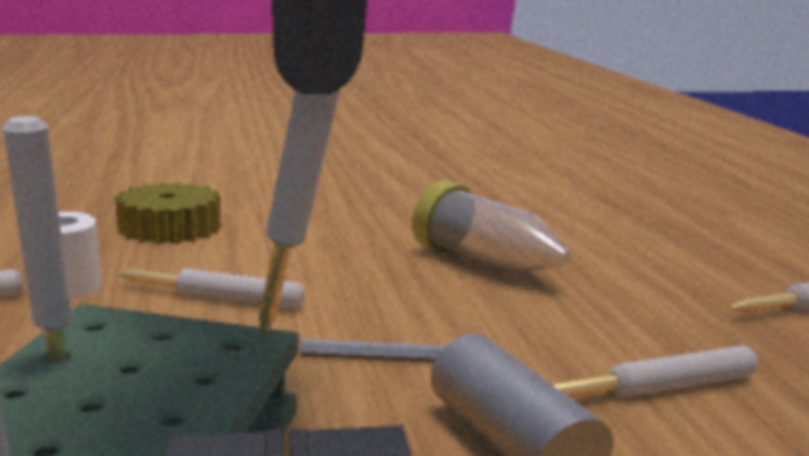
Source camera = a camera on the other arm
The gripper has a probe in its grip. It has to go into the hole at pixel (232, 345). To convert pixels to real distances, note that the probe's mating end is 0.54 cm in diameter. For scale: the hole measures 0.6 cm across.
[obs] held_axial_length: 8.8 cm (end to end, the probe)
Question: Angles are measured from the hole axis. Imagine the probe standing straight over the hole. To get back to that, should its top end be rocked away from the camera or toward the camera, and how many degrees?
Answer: Away from the camera, 4.4 degrees.
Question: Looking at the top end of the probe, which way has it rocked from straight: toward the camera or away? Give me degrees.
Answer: Toward the camera, 4.4°
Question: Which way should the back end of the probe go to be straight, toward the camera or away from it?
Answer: Away from the camera, by 4.4°.
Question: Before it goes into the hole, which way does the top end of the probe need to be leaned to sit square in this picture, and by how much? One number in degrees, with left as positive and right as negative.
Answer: 10.9°
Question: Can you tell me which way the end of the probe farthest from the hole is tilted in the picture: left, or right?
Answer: Right
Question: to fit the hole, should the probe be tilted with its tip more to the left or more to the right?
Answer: right
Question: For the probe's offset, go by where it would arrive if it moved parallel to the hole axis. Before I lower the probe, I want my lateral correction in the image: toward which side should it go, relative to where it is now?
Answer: The left.
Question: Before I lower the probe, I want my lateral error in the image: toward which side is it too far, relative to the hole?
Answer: The right.
